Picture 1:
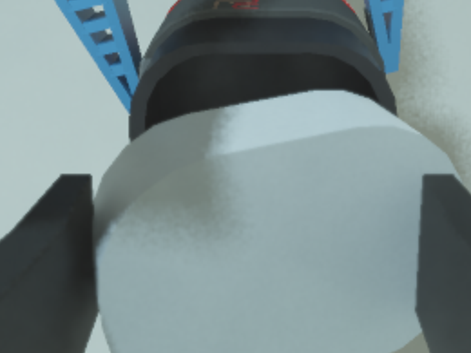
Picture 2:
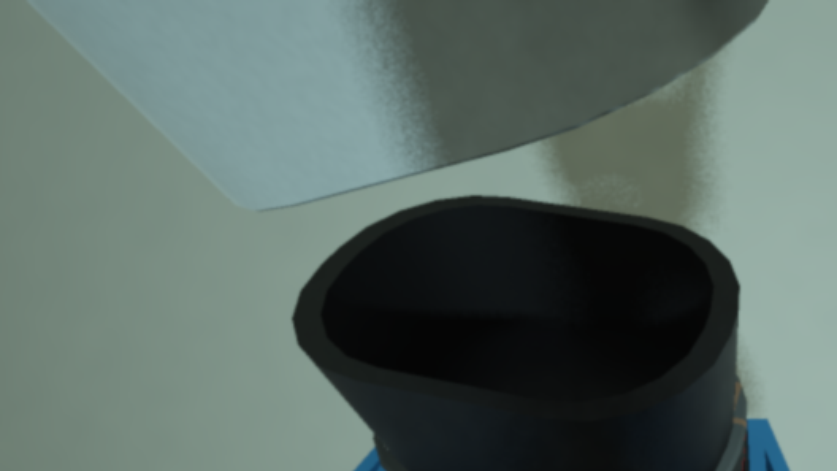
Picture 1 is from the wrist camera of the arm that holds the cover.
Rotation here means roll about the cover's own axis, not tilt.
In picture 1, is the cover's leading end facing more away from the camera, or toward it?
Away
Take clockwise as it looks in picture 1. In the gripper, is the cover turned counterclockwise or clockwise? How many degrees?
Counterclockwise, 5°
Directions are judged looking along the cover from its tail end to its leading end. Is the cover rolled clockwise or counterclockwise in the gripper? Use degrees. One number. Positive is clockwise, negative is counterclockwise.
-5
